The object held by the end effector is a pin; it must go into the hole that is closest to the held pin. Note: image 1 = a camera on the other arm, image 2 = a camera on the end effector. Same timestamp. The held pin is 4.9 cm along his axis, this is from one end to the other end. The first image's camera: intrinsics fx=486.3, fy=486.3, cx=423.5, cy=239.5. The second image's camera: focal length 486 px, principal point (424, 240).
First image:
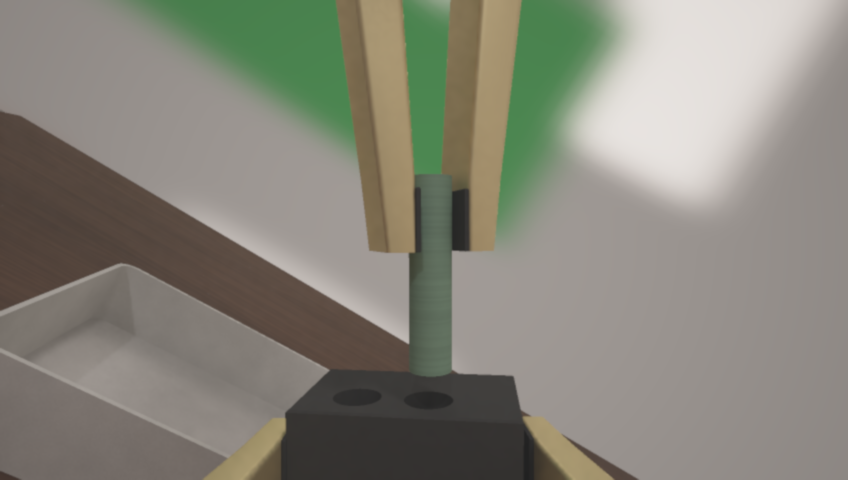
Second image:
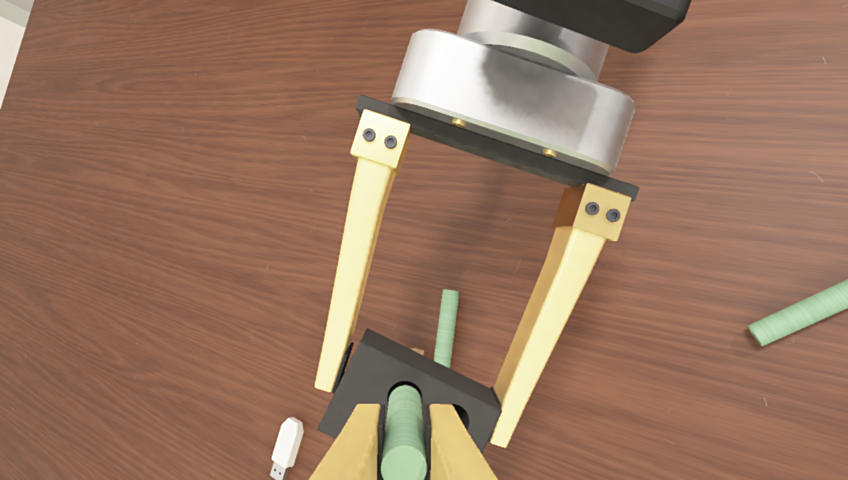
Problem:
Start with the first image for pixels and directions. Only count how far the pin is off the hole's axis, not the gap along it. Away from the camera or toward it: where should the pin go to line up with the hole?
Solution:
Away from it

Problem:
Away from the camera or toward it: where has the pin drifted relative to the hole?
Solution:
Toward it
